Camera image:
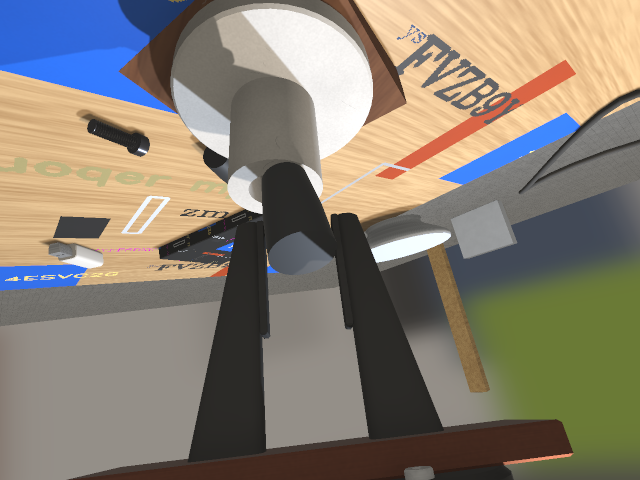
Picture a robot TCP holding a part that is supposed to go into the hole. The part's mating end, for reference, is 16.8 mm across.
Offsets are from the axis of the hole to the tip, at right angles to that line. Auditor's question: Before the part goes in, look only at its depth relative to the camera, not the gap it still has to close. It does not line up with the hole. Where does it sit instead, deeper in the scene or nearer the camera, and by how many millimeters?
Nearer the camera, 7.5 mm
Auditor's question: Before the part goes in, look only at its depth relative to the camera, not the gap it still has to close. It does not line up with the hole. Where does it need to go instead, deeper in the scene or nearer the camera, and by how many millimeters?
Deeper in the scene, 7.5 mm
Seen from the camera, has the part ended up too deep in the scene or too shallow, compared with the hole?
Too shallow
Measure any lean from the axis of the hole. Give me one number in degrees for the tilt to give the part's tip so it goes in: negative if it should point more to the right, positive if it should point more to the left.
-8°
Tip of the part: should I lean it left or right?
Right.
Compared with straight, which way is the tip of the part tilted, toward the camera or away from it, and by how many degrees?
Away from the camera, 13°
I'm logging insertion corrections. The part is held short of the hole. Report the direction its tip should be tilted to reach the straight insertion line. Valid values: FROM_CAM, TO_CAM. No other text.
TO_CAM
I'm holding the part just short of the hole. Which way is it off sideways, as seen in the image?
Right.
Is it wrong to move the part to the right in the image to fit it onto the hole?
Yes
